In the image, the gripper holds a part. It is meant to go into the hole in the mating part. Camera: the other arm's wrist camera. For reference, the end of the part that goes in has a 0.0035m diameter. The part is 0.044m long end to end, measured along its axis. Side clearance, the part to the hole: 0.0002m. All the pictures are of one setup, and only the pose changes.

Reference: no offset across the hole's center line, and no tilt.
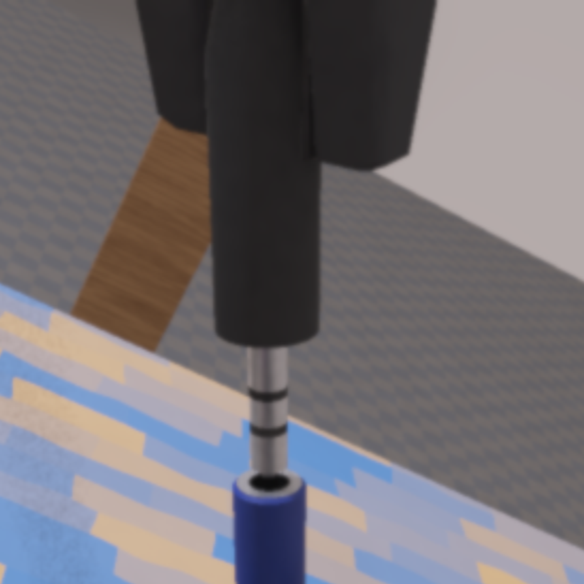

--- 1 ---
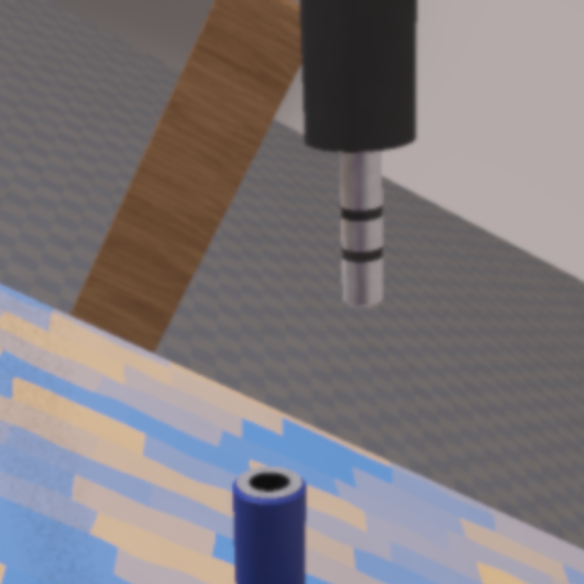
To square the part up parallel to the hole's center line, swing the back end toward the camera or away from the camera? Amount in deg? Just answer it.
2.0° toward
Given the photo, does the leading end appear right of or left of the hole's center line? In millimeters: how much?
8.4 mm right
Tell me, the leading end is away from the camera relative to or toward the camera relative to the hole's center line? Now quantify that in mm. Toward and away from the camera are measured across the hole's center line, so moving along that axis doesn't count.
1.8 mm away
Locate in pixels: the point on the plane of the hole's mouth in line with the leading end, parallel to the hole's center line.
(358, 473)
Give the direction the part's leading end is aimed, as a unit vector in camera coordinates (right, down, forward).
[0.05, 0.86, 0.51]

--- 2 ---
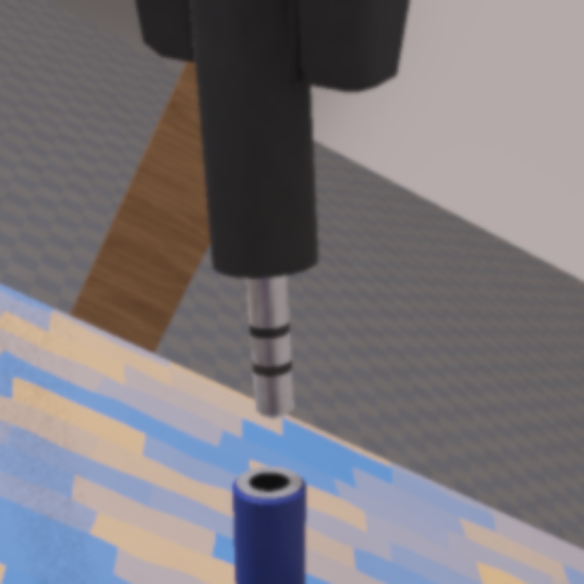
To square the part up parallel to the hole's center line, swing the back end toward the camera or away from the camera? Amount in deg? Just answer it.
2.8° toward
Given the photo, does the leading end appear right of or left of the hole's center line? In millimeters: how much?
0.6 mm right
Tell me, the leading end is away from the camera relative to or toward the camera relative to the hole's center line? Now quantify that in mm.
1.0 mm away
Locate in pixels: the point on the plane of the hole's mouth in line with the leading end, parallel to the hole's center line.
(275, 477)
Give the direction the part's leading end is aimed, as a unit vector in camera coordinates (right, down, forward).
[0.06, 0.87, 0.50]

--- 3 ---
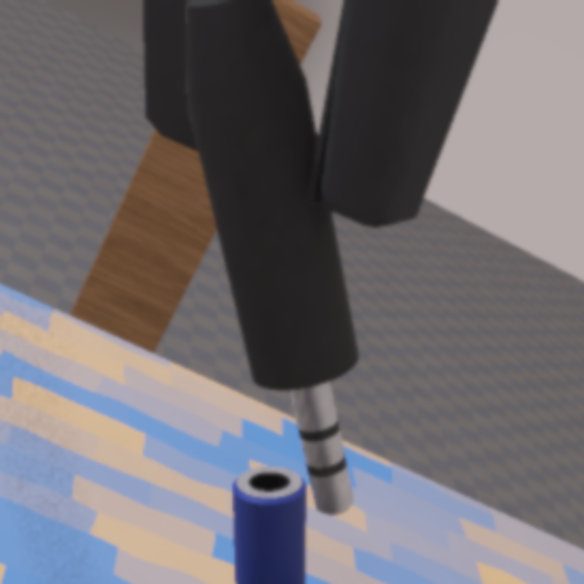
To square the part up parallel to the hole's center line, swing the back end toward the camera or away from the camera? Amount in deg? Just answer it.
0.1° toward
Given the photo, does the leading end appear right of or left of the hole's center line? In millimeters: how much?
6.1 mm right
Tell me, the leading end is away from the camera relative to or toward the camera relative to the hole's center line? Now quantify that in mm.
5.6 mm toward
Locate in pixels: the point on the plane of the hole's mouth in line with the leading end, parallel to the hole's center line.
(335, 512)
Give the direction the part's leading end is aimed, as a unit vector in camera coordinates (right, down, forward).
[0.21, 0.83, 0.52]

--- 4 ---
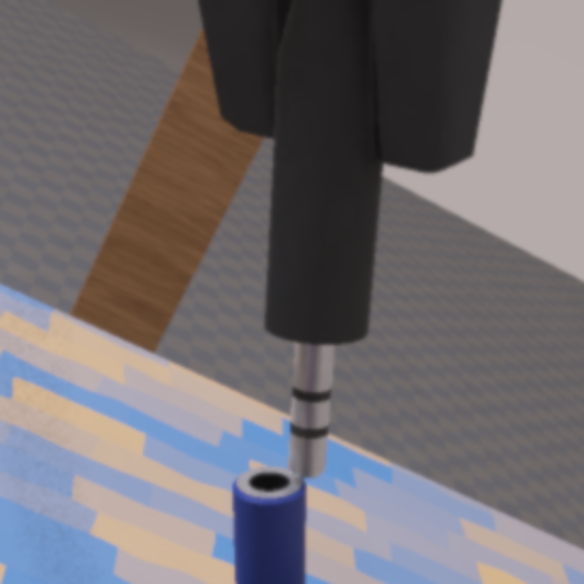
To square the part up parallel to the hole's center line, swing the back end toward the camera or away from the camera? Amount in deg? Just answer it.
4.0° toward
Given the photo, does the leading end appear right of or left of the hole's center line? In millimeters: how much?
3.4 mm right
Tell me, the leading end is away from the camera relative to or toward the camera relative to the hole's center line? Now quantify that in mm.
0.4 mm away
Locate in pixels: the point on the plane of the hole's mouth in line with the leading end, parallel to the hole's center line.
(306, 479)
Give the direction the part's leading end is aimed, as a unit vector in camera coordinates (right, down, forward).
[-0.06, 0.88, 0.48]

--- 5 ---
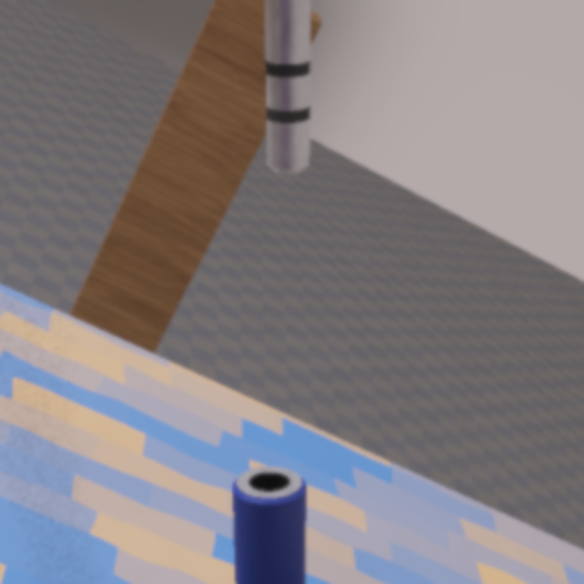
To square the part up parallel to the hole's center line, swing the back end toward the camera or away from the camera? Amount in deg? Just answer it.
0.0°
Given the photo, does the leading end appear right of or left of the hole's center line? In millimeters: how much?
1.9 mm right
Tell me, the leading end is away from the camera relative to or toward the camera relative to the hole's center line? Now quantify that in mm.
1.1 mm away
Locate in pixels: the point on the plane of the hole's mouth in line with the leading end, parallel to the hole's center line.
(289, 476)
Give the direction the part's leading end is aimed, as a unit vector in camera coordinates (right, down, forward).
[0.01, 0.84, 0.54]

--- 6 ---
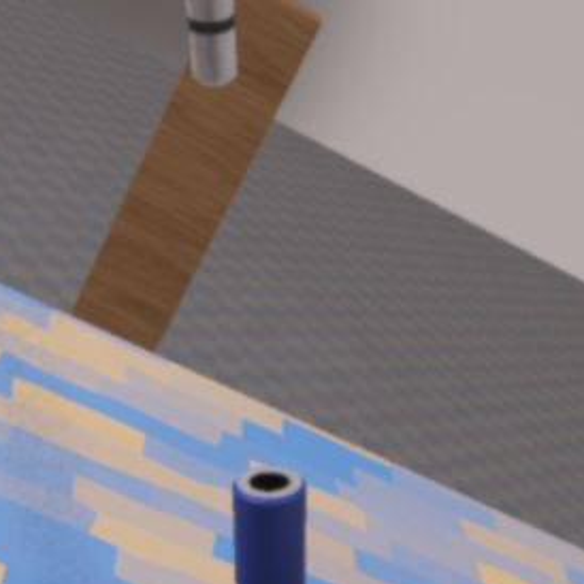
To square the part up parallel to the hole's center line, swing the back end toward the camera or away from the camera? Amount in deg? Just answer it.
11.1° away
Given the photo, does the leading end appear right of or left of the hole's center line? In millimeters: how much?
3.8 mm left
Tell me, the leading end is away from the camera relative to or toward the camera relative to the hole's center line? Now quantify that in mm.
0.1 mm toward
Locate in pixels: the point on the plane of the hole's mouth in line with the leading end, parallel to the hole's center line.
(228, 483)
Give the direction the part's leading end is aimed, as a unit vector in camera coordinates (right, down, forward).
[0.04, 0.72, 0.69]

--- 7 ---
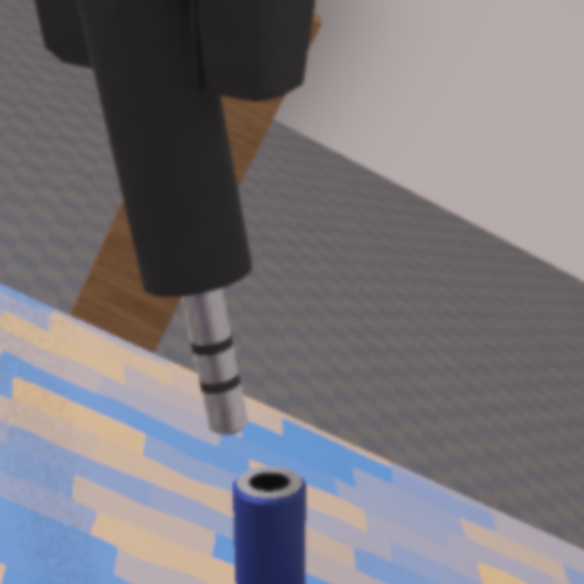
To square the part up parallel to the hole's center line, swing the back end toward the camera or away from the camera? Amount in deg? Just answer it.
1.7° toward
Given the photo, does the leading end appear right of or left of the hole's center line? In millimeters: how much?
3.5 mm left
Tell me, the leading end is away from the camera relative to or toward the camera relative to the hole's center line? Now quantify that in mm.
4.0 mm toward
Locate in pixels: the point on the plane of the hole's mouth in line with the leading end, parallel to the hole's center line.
(231, 504)
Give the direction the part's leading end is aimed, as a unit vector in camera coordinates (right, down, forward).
[0.17, 0.84, 0.51]
